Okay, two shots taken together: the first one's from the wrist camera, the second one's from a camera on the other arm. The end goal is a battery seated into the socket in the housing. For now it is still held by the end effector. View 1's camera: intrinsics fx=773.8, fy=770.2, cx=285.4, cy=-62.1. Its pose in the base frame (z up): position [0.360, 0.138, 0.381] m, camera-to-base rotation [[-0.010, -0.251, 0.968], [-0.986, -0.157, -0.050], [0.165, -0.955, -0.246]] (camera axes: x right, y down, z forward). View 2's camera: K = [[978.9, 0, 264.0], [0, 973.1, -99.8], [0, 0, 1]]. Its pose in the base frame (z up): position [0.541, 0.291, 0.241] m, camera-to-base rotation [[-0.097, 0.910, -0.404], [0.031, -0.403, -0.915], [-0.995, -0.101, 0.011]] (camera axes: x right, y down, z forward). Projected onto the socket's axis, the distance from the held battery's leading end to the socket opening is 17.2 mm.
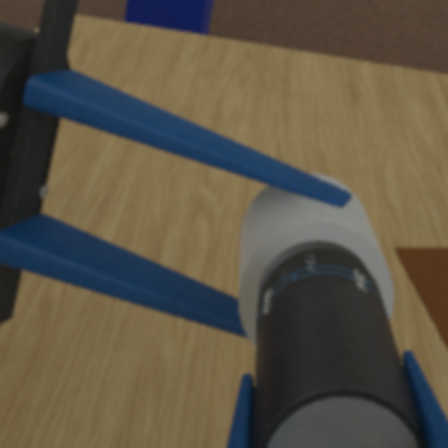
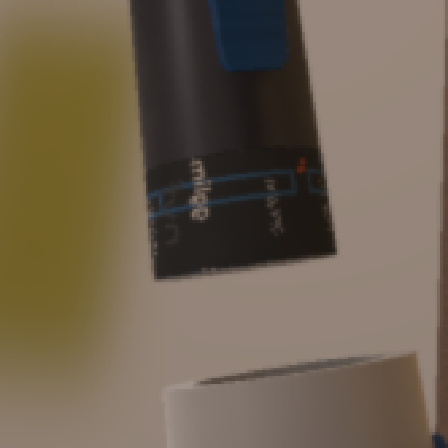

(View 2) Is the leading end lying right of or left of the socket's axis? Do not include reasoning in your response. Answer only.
Left
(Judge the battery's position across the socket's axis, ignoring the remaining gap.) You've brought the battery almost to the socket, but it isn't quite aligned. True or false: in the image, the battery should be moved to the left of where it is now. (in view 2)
False
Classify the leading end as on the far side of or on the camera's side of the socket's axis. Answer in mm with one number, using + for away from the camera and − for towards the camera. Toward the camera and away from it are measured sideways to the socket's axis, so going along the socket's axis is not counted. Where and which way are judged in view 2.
-1.6
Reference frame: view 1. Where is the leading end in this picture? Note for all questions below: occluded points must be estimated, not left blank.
(320, 310)
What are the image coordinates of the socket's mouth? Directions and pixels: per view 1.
(316, 298)
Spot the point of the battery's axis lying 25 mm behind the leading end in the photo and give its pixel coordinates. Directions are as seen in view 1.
(327, 364)
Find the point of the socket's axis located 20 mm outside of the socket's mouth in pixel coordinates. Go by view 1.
(323, 337)
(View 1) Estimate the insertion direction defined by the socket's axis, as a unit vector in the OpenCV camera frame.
[-0.05, -0.02, 1.00]
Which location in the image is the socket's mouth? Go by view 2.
(290, 369)
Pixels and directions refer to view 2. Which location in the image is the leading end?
(246, 268)
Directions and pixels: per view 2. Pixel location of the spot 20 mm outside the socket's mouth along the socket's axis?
(274, 248)
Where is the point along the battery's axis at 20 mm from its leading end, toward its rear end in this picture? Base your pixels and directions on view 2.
(232, 155)
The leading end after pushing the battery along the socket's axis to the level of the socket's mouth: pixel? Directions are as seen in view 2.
(259, 374)
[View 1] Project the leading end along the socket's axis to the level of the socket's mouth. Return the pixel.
(314, 279)
